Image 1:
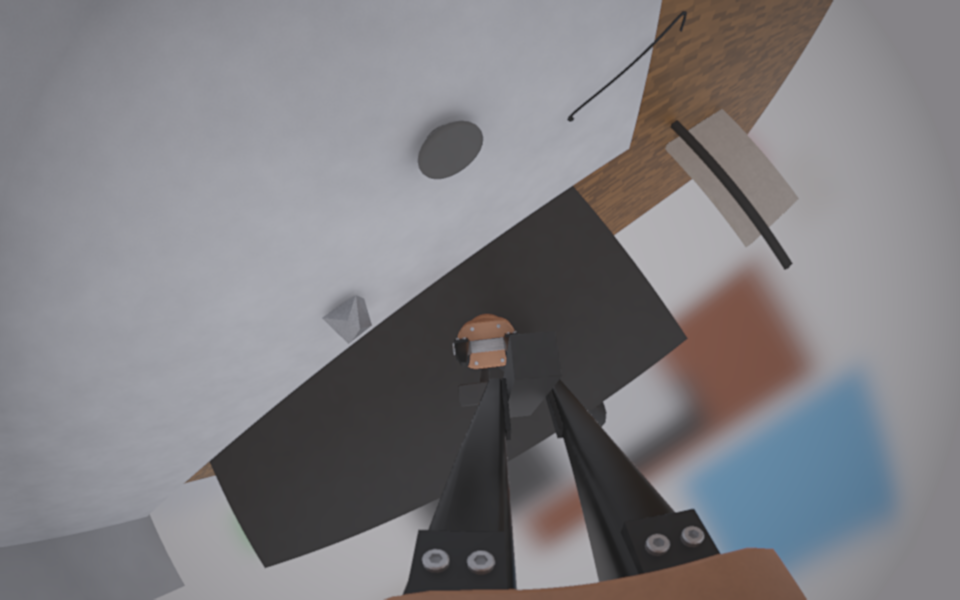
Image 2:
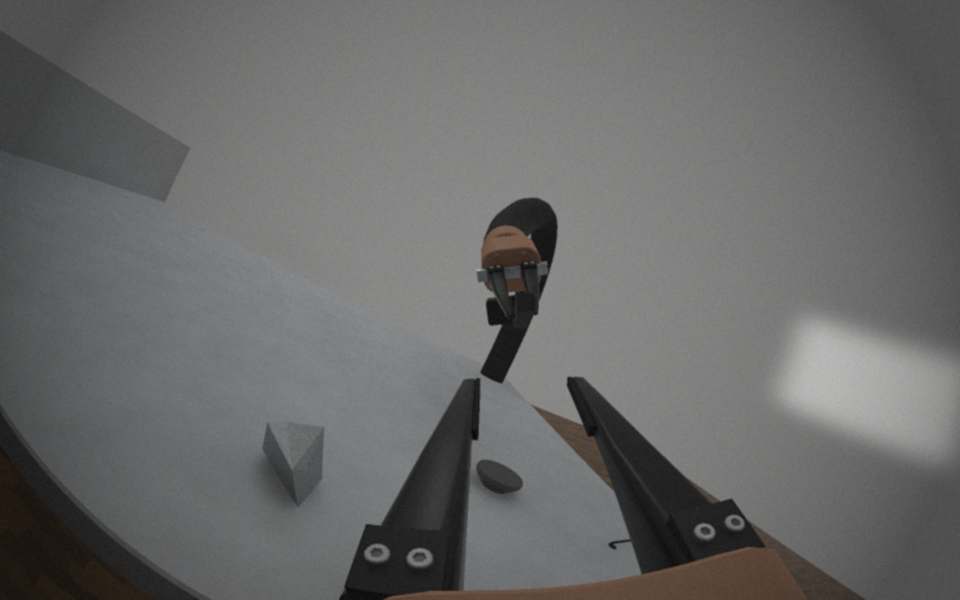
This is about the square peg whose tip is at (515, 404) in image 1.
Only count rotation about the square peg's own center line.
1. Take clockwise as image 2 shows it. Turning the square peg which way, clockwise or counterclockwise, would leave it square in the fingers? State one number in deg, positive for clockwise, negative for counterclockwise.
-4

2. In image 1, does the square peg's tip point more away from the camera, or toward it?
away
